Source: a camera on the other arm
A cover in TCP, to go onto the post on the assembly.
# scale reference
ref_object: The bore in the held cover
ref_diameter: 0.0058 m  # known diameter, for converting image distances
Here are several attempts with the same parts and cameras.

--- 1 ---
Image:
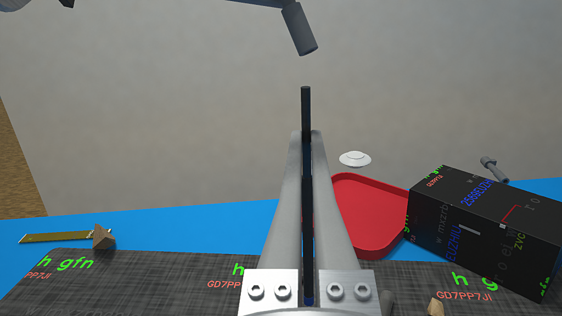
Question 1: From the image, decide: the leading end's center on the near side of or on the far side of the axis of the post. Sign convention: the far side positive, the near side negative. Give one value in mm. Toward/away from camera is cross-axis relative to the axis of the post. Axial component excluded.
-4.6
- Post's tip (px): [305, 87]
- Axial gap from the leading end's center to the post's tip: 19.6 mm

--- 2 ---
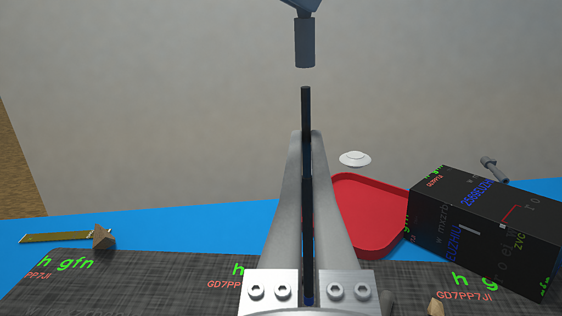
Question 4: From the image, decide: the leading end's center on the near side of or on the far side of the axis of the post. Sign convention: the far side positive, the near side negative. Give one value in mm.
0.0
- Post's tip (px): [305, 87]
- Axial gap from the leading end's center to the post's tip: 11.4 mm

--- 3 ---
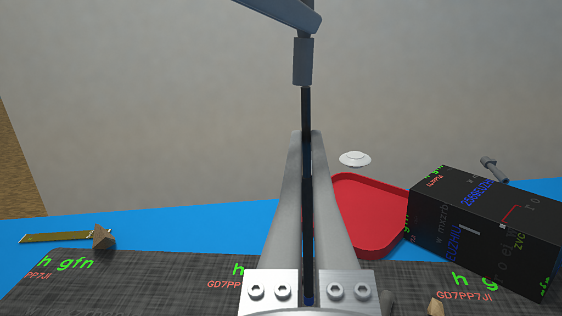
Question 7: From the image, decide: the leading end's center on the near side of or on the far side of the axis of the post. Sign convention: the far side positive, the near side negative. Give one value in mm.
-0.8
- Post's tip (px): [305, 87]
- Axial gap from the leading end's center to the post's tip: 1.7 mm
